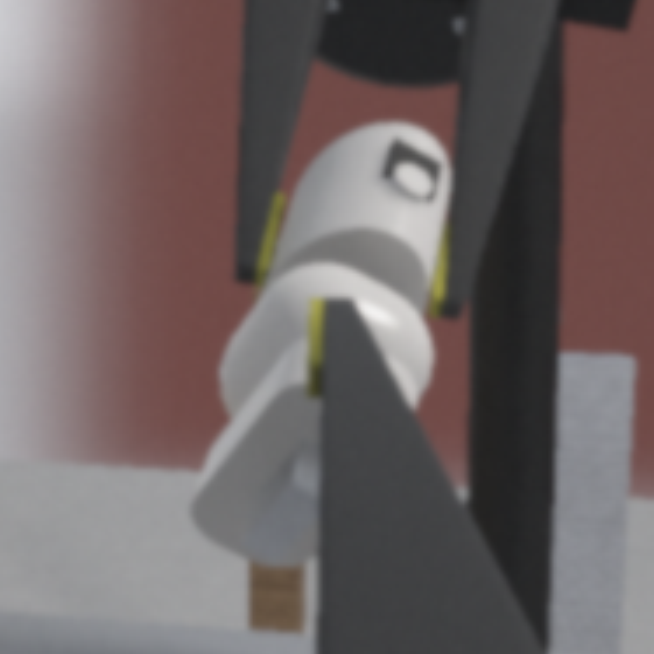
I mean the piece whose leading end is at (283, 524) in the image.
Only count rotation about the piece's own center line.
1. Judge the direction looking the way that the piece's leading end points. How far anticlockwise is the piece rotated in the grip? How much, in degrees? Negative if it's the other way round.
+21.0
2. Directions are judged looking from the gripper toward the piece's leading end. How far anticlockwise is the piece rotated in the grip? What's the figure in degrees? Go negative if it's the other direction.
+21.0
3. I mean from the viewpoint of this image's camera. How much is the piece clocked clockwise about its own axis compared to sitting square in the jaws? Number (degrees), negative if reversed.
+21.0
